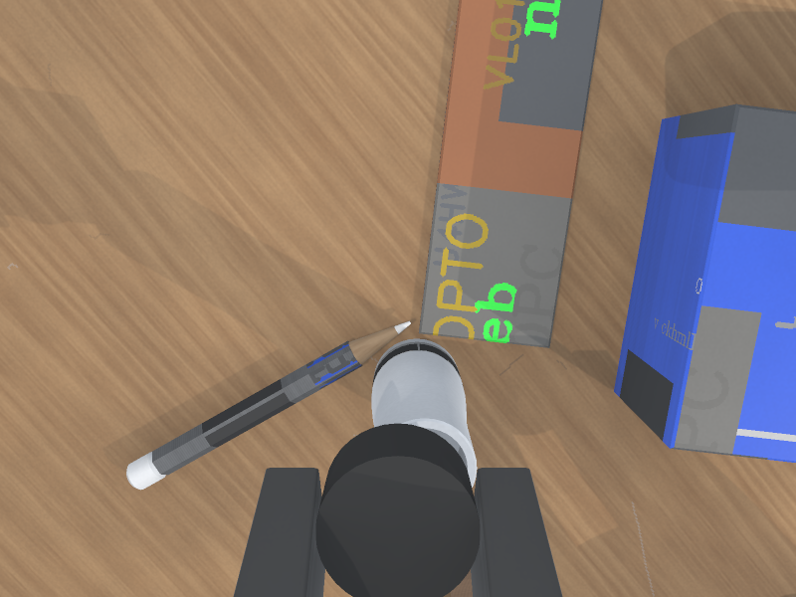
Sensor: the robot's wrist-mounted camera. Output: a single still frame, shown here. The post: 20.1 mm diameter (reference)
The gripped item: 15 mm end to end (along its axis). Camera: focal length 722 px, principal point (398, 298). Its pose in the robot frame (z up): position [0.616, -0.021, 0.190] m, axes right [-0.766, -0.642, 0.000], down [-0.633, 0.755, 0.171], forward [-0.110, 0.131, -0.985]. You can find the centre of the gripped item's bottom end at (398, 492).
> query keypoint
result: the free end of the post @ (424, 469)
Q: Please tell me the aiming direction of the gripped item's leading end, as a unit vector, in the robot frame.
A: [0.00, 0.00, -1.00]

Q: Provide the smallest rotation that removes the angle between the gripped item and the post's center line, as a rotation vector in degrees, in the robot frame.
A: [0, 0, 0]

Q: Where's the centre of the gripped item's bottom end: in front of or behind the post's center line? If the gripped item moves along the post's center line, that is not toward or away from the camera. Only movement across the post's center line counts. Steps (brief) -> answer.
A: Leading end at (398, 492), post at (424, 469)
Gap along the axis ≈ 11.7 mm
Pushed straight on, it lands at (398, 465)
Its miss has a component of 4.7 px toward the viewer
Scale that way ≈ 4.96 px/mm
Offset = 4.7 / 4.96 = 0.9 mm
So: In front

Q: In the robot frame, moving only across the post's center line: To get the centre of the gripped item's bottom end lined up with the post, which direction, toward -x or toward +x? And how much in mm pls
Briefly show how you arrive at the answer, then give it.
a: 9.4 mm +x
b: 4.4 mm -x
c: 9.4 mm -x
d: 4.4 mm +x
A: Move to the right ≈ 5.0 mm, along [-0.74, -0.68, 0.00]
Move away from the viewer ≈ 1.0 mm, along [-0.68, 0.74, 0.00]
x: 5.0 × -0.74 + 1.0 × -0.68 = -4.4 mm
So: b

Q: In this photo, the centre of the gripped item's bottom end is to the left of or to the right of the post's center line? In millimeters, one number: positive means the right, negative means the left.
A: -5.0

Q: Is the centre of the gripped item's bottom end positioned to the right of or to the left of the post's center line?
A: Left

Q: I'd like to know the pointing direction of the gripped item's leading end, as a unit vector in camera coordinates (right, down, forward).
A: [0.00, -0.17, 0.99]

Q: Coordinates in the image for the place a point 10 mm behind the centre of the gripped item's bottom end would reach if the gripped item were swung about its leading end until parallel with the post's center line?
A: (398, 519)
